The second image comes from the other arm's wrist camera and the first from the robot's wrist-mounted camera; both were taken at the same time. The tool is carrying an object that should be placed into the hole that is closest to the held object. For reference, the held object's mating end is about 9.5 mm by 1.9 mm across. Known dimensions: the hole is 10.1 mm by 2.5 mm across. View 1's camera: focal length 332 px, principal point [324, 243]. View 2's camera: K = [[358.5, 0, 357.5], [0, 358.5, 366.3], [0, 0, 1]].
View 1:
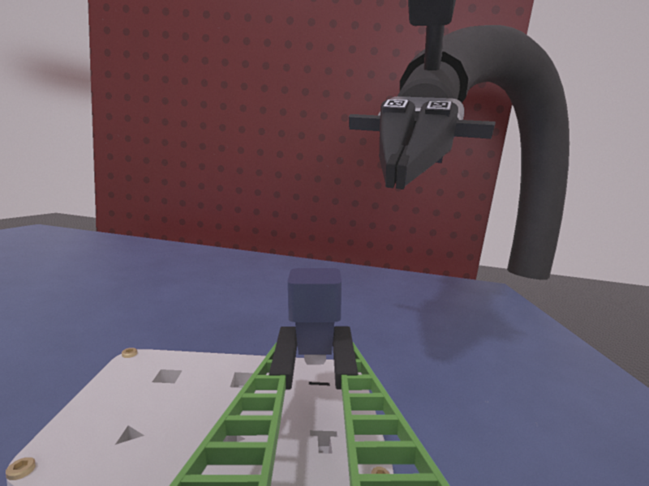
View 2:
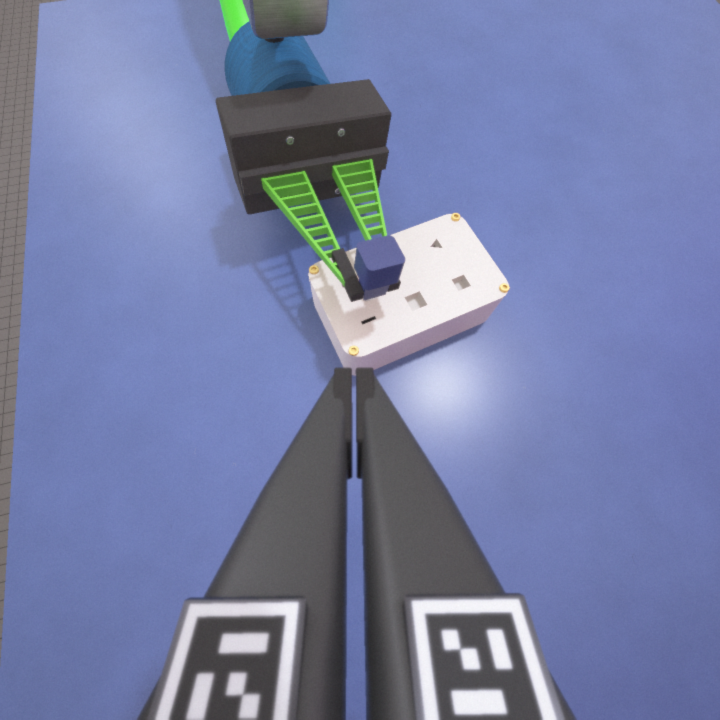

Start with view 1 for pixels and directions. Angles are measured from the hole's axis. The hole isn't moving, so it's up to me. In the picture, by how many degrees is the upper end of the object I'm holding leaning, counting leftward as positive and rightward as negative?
6°
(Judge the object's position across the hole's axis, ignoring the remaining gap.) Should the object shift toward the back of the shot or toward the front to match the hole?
Toward the back
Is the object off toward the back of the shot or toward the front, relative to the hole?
Toward the front
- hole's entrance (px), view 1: [319, 383]
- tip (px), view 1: [315, 363]
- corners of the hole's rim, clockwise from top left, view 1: [308, 381], [329, 382], [330, 385], [308, 384]
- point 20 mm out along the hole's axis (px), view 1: [323, 345]
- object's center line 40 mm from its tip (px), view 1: [314, 279]
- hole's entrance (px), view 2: [368, 320]
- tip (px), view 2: [370, 299]
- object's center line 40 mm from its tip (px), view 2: [380, 254]
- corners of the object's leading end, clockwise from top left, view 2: [364, 299], [375, 296], [376, 298], [365, 301]
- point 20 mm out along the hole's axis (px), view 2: [370, 304]
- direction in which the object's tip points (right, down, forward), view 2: [-0.10, 0.41, 0.91]
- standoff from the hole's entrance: 14.3 mm
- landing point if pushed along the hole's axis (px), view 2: [369, 310]
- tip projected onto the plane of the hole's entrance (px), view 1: [312, 391]
